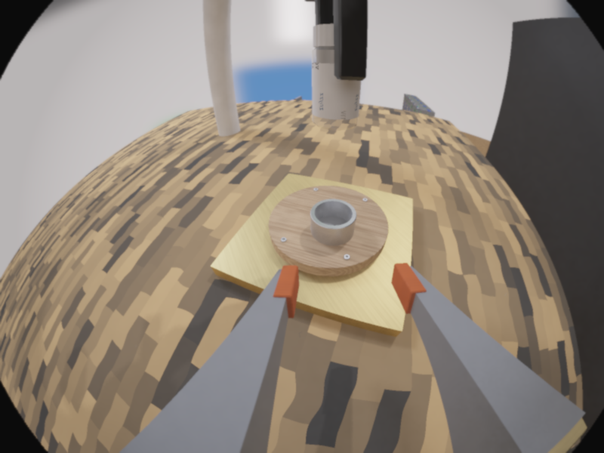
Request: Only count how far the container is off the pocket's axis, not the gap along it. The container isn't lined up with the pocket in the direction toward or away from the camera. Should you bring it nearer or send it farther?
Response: Nearer
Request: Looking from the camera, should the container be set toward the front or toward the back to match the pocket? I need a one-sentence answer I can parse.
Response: It should be set toward the front.
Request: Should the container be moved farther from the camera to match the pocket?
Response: No
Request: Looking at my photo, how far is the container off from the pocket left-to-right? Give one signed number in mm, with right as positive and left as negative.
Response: -1.5 mm
